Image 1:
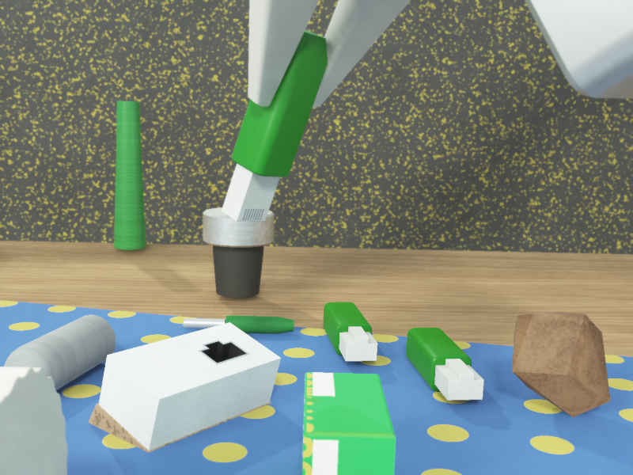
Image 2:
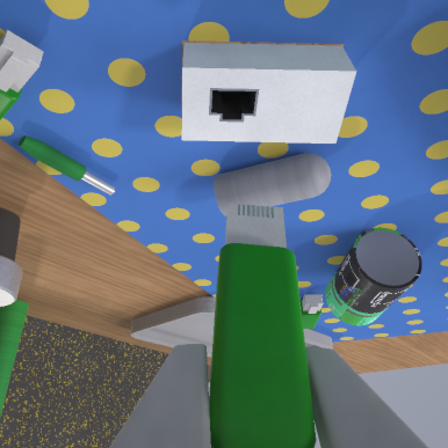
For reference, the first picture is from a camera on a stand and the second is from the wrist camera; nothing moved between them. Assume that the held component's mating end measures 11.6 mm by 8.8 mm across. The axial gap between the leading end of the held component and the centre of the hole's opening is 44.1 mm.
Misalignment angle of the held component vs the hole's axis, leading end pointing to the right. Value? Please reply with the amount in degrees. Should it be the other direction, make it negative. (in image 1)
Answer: -6
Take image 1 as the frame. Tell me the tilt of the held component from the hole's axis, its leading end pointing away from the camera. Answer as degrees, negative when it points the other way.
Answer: -2
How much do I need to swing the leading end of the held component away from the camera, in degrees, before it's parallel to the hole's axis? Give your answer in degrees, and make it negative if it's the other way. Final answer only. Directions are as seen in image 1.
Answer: 2
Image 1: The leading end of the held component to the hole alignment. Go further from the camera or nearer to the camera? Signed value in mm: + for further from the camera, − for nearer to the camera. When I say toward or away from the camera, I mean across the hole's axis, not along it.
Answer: 0
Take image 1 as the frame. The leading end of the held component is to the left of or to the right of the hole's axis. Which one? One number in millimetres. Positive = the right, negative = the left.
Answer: -3
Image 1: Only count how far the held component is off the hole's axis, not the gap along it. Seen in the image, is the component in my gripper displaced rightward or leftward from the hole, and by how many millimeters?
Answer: Leftward, 3 mm
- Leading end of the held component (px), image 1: [243, 216]
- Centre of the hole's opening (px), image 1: [224, 352]
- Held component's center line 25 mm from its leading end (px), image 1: [270, 134]
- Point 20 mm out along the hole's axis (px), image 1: [237, 294]
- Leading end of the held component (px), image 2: [253, 215]
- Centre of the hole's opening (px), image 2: [233, 102]
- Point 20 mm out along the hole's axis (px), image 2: [237, 142]
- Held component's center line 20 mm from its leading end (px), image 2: [255, 286]
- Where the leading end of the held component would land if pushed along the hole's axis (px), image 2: [239, 110]
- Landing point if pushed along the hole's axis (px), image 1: [213, 349]
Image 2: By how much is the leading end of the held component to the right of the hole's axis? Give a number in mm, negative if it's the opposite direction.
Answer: 2
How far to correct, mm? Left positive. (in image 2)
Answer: 2 mm
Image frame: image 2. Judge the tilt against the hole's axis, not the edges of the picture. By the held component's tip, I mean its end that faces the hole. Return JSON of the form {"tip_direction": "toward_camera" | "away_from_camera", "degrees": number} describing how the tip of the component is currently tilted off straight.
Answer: {"tip_direction": "away_from_camera", "degrees": 4}
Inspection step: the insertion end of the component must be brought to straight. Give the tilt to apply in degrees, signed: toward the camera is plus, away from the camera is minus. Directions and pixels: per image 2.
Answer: 4°
